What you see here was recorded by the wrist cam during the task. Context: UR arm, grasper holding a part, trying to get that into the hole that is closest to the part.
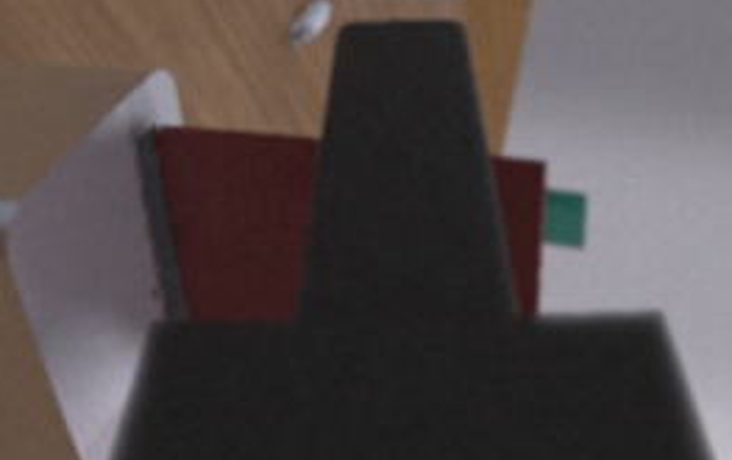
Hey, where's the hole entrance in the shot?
[174, 269]

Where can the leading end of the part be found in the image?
[181, 259]

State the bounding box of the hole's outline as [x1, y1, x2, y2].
[138, 128, 205, 388]

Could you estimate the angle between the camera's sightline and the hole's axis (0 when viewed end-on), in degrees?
63 degrees

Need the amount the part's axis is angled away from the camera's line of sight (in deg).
63 degrees

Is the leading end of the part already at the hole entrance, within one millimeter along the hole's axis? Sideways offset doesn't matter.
Yes

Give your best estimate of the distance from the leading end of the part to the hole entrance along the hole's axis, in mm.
1 mm

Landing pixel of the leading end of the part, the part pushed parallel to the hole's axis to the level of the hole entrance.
[178, 259]

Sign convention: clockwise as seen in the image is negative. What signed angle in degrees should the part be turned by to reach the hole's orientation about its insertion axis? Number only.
3

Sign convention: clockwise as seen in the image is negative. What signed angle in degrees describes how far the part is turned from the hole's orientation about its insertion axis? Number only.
-3

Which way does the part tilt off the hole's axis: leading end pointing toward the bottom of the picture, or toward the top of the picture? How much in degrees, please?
Down, 1 degree
